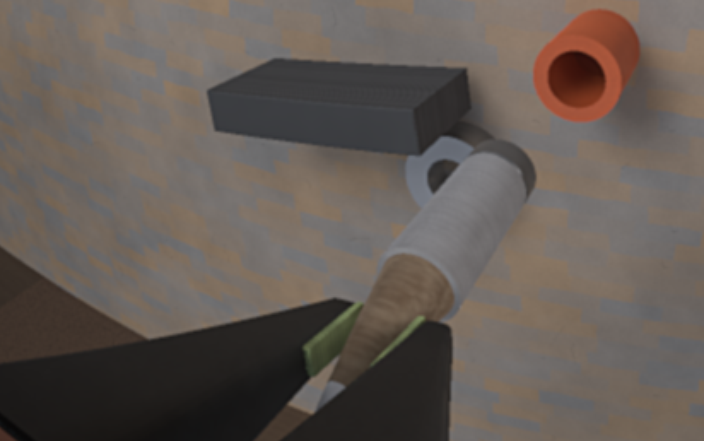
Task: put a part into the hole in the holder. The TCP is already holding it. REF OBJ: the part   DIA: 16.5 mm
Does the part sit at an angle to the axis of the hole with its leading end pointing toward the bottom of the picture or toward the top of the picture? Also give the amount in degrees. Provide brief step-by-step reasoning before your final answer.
Leading end at (503, 169)
50 mm back along its center line: (410, 297)
If it were straight, that would be at (412, 289)
The difference has a component of 8.9 px toward the bottom of the picture
At about 4.82 px/mm, that's 8.9 / 4.82 = 1.8 mm
Its rear end leans asin(1.8 / 50) = 2° that way, so its leading end points toward the top of the picture
Answer: up, 2 degrees
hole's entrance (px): (576, 79)
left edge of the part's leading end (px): (475, 166)
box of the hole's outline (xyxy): [547, 50, 606, 108]
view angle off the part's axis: 35 degrees
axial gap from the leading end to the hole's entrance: 63.7 mm
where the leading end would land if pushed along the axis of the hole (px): (570, 83)
